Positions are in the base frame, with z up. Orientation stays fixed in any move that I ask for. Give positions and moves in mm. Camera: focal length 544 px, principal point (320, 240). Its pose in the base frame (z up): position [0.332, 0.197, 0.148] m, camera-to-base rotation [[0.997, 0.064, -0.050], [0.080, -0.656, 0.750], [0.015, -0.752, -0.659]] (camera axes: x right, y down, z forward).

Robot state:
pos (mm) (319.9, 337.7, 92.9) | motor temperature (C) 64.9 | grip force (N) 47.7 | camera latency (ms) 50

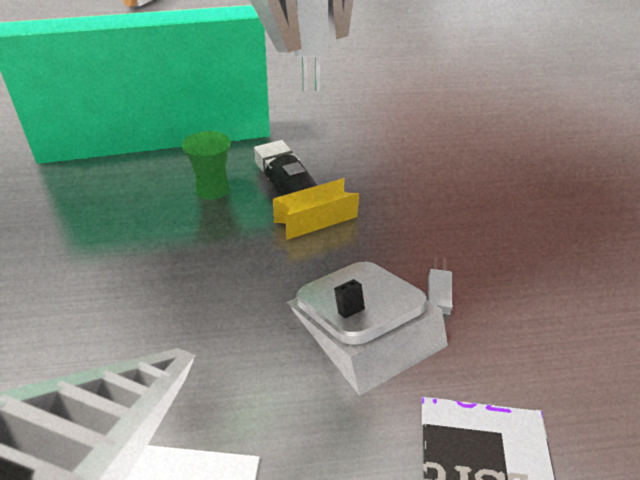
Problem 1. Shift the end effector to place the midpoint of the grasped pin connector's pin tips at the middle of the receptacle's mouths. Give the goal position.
(333.1, 324.2, 33.5)

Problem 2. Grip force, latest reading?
47.7 N

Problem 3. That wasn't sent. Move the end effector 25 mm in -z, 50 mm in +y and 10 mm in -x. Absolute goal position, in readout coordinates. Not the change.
(309.9, 387.7, 67.9)
